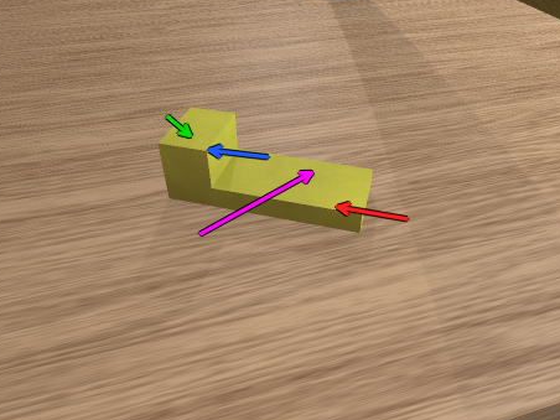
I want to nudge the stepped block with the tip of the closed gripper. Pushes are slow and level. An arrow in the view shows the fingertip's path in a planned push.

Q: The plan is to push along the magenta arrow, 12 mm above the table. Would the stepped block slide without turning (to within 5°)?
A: No.
